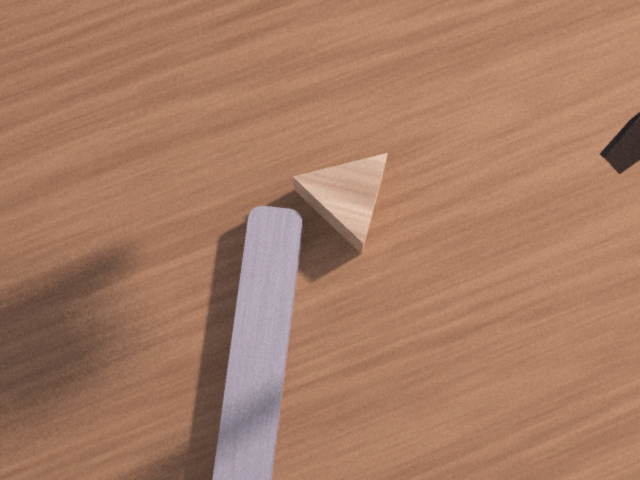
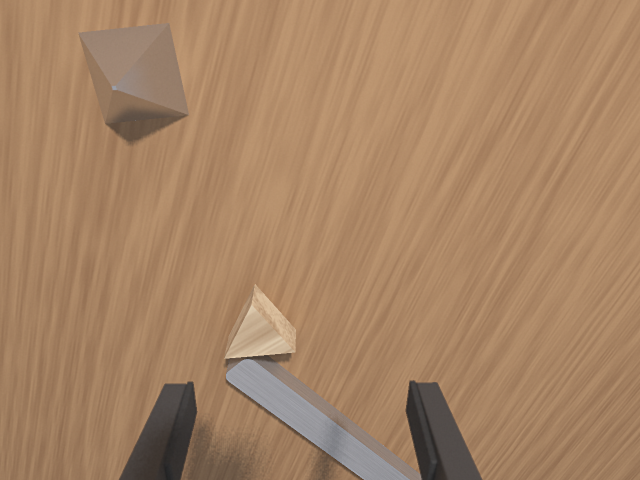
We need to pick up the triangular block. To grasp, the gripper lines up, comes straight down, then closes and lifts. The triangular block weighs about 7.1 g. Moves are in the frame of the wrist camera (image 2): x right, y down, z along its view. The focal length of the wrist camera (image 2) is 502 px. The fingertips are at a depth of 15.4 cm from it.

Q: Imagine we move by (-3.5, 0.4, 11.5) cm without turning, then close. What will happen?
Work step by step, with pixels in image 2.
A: Open fingertips: (182, 336) and (304, 336)
Their height above the table: 1.0 cm
Way in: clear.
The fingers overlap it by 0.9 cm from their tips.
Width at the pads: 3.7 cm
Once gripped, the pads press on it head-on.
Weight: about 7.1 g
Center of mass: (258, 327), 0.7 cm horizontally from the middle of where it's gripped
The pads can hold that.
Answer: It's held firmly, and lifts cleanly.

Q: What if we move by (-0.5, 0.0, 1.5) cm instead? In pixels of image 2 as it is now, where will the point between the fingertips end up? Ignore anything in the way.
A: (289, 382)

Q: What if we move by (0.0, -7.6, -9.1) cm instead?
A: (277, 17)

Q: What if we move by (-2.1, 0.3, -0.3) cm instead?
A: (233, 409)

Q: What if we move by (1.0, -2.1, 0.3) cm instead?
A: (335, 325)

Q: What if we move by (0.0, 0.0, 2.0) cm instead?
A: (303, 378)

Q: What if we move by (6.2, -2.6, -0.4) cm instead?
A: (509, 313)
